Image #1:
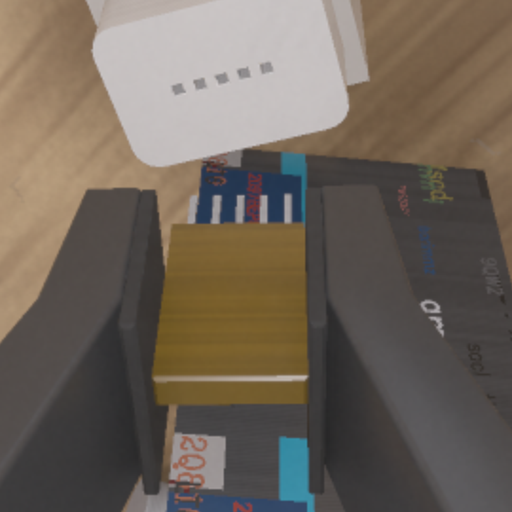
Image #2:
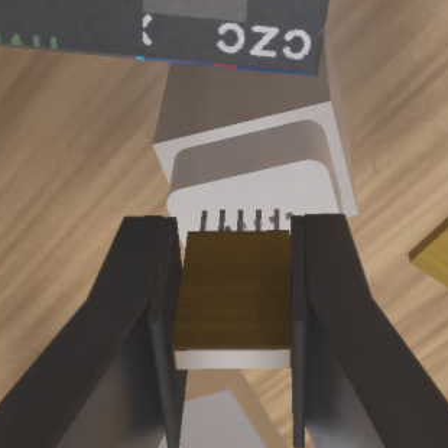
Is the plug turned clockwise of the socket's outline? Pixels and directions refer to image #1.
Yes.
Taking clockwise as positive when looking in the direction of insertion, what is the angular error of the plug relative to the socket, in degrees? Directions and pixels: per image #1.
14°
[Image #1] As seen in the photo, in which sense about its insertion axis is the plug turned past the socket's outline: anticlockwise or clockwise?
clockwise
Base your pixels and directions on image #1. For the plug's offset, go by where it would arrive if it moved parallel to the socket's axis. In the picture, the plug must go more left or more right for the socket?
More left
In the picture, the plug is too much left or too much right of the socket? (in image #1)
Too much right
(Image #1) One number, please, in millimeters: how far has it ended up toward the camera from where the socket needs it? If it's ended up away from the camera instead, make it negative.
-9 mm
